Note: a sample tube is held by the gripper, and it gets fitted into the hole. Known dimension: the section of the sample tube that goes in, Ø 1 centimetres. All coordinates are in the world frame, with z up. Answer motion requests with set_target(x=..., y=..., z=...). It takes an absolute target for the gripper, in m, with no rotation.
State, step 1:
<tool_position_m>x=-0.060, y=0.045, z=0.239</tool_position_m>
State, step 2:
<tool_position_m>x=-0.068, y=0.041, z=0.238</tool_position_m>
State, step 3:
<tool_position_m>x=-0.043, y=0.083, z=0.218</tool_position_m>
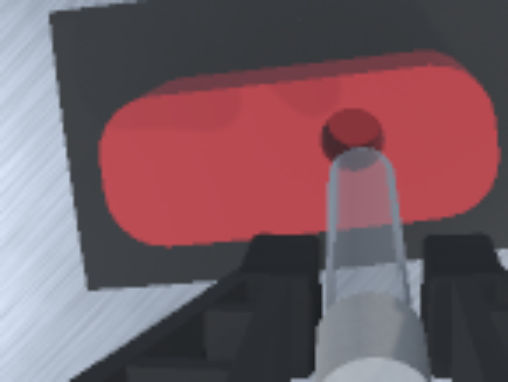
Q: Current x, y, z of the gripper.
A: x=-0.043, y=0.083, z=0.218
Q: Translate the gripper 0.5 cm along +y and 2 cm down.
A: set_target(x=-0.043, y=0.088, z=0.198)
